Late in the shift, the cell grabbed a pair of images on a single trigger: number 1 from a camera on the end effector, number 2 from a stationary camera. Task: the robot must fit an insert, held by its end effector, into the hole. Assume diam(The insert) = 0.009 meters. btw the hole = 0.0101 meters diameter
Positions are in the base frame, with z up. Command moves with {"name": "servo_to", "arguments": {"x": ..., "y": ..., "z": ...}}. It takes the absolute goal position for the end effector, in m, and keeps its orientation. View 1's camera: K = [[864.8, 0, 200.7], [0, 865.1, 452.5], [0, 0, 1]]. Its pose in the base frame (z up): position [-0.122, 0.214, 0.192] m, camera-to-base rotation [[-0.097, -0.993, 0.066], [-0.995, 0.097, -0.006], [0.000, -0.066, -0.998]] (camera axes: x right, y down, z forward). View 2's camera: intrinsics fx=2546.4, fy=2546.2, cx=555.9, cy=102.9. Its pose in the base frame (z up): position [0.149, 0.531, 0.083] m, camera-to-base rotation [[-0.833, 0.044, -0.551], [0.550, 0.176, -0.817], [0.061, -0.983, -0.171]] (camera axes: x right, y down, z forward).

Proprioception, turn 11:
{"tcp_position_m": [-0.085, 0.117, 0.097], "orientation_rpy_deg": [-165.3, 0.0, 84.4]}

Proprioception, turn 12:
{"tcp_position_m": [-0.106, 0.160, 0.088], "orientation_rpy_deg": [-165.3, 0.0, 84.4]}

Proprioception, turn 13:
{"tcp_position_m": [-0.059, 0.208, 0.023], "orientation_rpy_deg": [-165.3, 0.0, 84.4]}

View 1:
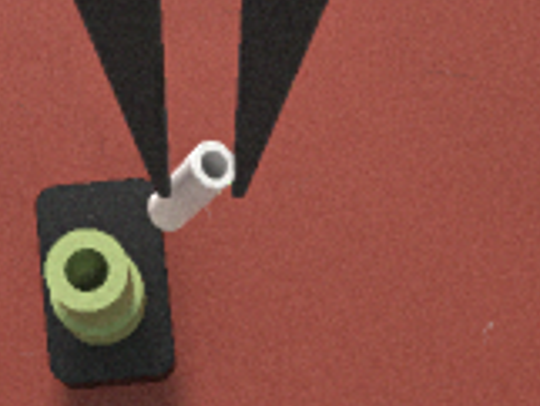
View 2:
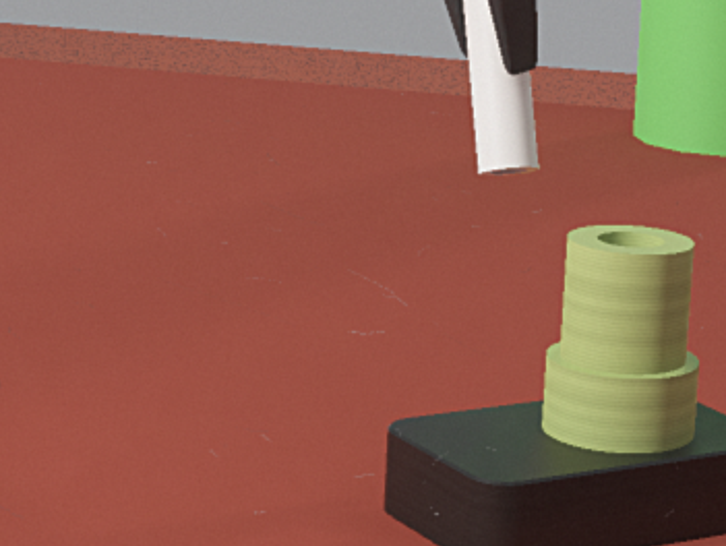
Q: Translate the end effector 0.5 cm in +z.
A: {"name": "servo_to", "arguments": {"x": -0.059, "y": 0.208, "z": 0.028}}
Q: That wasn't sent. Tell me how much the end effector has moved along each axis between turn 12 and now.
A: [0.047, 0.048, -0.065]
